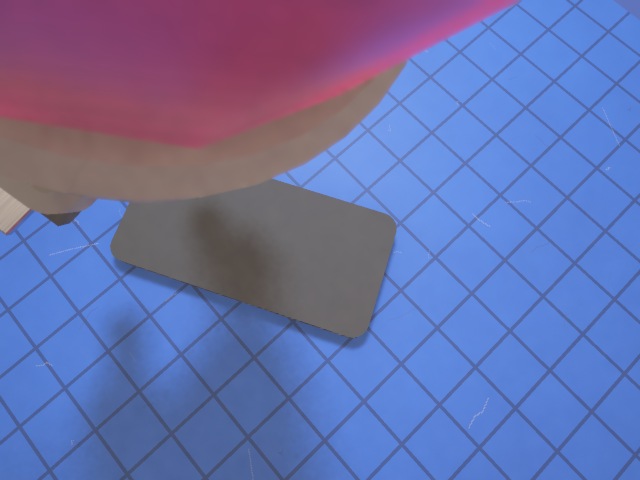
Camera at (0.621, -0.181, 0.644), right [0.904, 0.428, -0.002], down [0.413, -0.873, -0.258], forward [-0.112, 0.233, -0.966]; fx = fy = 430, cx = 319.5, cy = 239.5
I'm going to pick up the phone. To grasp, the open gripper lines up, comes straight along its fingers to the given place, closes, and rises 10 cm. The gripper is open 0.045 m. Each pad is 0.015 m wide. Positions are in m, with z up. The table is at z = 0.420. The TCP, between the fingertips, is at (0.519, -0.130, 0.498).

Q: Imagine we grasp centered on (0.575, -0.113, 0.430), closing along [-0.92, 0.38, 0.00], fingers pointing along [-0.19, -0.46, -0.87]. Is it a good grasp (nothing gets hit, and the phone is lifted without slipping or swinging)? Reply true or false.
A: false
